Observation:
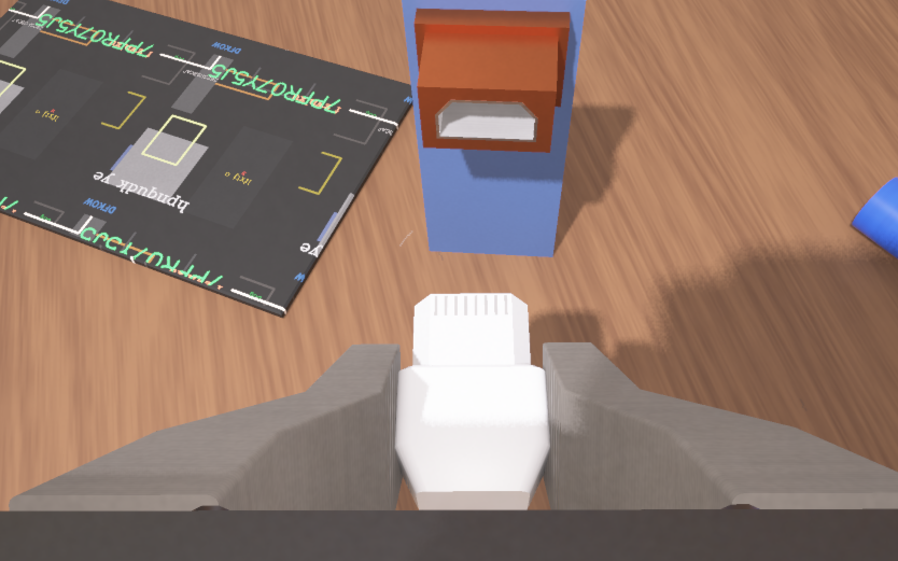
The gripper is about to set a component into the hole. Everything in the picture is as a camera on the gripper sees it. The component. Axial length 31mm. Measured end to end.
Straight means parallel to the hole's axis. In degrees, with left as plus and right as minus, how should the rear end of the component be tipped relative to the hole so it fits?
+4.8°
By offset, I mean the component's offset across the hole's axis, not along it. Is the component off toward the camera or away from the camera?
toward the camera
